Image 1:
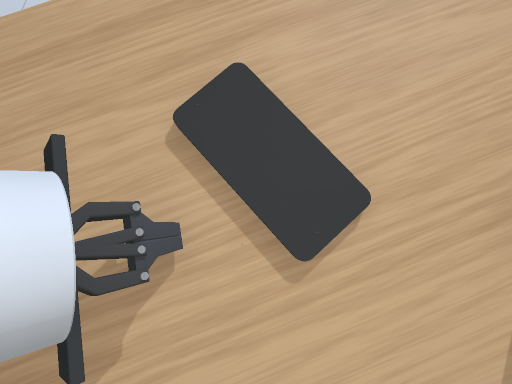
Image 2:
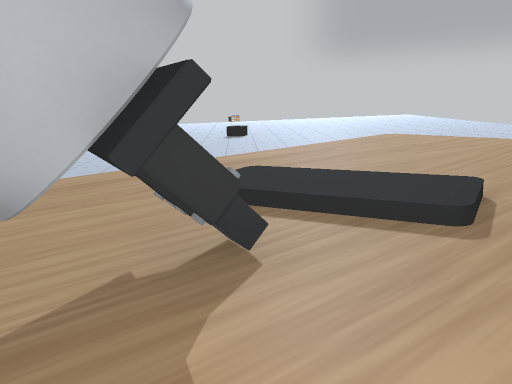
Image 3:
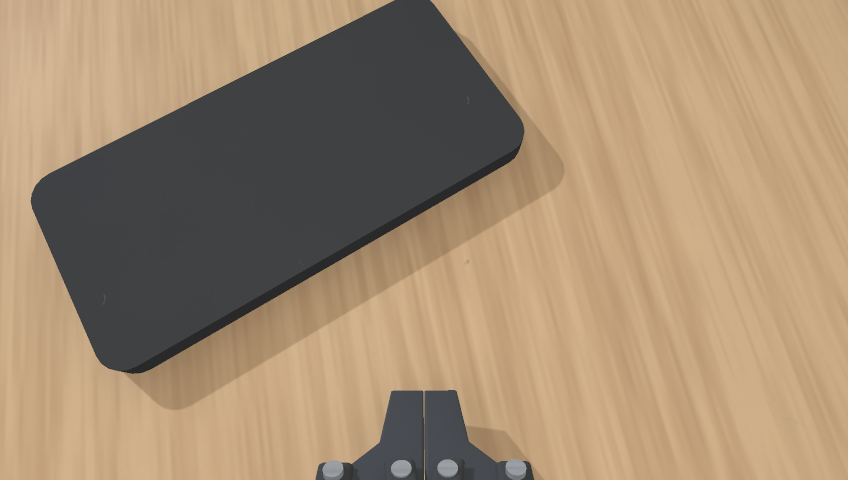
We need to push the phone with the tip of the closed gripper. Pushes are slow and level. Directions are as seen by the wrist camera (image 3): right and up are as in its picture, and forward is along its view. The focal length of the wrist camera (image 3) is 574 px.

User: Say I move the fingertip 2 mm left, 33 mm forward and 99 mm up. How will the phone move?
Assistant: It slides, and turns counterclockwise by about 30° (seen from above).

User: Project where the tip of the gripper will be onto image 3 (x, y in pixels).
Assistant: [417, 75]

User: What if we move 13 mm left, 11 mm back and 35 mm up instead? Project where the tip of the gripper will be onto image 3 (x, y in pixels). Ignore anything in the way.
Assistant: [372, 281]

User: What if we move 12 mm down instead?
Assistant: [424, 453]
